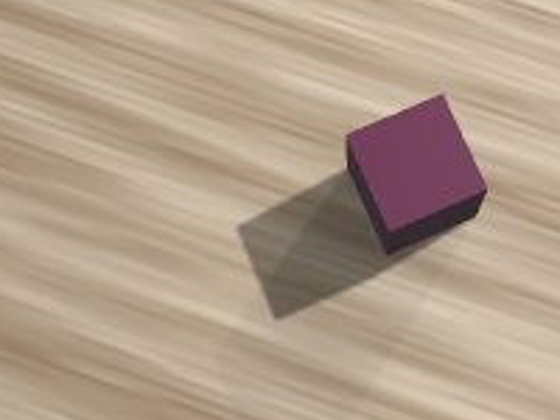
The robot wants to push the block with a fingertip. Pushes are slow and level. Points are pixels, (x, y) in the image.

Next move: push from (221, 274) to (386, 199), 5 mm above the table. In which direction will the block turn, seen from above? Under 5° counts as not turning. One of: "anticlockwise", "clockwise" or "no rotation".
no rotation
